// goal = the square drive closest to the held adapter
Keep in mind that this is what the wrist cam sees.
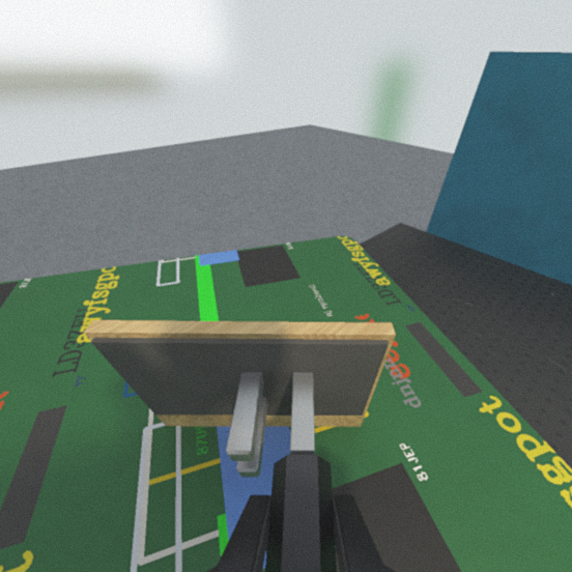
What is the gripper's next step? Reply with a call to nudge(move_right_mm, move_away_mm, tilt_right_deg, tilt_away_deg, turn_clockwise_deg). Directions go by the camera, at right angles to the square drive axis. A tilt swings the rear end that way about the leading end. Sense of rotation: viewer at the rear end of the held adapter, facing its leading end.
nudge(0.1, -0.1, 0, 0, 0)
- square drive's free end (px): (302, 457)
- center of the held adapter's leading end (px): (302, 462)
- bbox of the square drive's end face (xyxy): [292, 454, 312, 461]
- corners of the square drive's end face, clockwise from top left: (292, 454), (312, 454), (312, 461), (292, 461)
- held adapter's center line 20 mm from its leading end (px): (301, 525)
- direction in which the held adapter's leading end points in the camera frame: [-0.01, -0.75, 0.66]
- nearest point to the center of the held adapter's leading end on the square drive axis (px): (302, 462)
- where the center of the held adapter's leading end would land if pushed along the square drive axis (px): (302, 457)
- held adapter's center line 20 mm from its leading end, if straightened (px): (301, 525)
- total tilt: 0°
